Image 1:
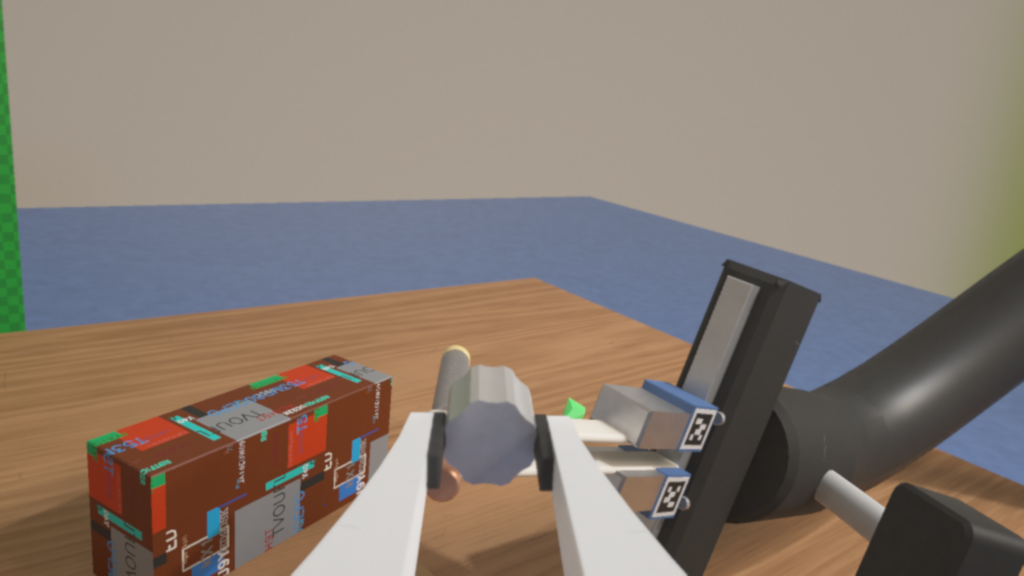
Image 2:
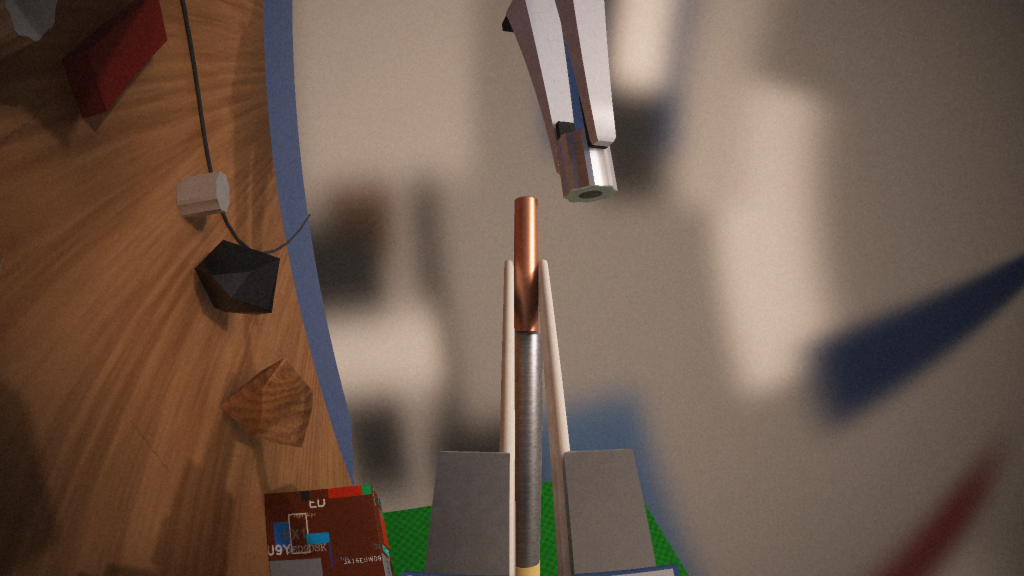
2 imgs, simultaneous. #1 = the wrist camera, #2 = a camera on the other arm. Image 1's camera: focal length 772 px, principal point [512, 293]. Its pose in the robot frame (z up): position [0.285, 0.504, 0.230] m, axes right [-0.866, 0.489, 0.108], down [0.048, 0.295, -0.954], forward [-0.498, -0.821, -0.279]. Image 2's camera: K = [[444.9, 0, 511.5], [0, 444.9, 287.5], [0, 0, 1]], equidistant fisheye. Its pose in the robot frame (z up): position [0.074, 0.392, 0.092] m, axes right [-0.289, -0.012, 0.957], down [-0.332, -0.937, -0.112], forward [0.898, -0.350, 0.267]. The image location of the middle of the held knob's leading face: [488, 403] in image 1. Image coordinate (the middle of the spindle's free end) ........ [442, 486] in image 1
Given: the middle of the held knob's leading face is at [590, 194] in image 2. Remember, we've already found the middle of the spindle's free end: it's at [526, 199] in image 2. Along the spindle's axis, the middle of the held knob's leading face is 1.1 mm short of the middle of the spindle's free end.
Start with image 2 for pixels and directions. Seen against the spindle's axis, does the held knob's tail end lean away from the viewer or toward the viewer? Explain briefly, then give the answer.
Leading end at [590, 194]
20 mm back along its center line: [581, 141]
If it were straight, that would be at [587, 141]
The difference has a component of 1.1 px toward the viewer
At about 1.29 px/mm, that's 1.1 / 1.29 = 0.9 mm
Its tail end leans asin(0.9 / 20) = 3° that way, so its leading end points away from the viewer
Final answer: toward

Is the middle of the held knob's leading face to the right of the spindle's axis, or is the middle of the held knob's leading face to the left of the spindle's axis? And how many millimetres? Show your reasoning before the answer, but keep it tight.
Leading end at [590, 194], spindle at [526, 199]
Gap along the axis ≈ 1.1 mm
Pushed straight on, it lands at [590, 197]
Its miss has a component of 64.7 px to the right
Scale that way ≈ 2.98 px/mm
Offset = 64.7 / 2.98 = 21.7 mm
Final answer: right, 21.7 mm

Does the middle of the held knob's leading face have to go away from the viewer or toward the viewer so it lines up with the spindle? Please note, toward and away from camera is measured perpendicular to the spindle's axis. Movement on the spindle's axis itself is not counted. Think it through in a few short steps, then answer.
Image 2: leading end at [590, 194], spindle at [526, 199]
Image 1: leading end at [488, 403], spindle at [442, 486]
Let g be the gap along the axis, d the offset away from image 2's camera, and s the offset to the right in image 2
s ≈ 21.7 mm
In image 2 it looks 1.9 mm out along the axis: 0.94 g - 0.34 d + 0.03 s = 1.9
In image 1 it looks 8.2 mm across the axis (right is positive): -0.94 d + 0.34 s = 8.2
Solving: g = 1.0 mm, d = -0.9 mm
Final answer: away
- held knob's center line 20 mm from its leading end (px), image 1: [490, 442]
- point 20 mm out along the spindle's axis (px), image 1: [437, 524]
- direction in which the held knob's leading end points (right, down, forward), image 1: [-0.04, -0.25, 0.97]
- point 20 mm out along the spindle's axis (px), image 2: [526, 146]
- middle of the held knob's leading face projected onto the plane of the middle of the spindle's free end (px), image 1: [488, 401]
